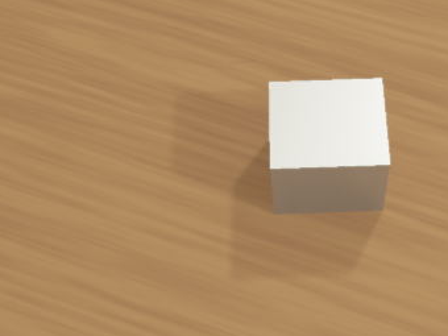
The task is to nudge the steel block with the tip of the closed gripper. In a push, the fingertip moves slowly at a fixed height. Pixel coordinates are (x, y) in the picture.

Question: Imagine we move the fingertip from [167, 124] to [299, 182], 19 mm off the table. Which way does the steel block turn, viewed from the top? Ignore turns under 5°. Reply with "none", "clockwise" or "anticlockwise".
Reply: anticlockwise
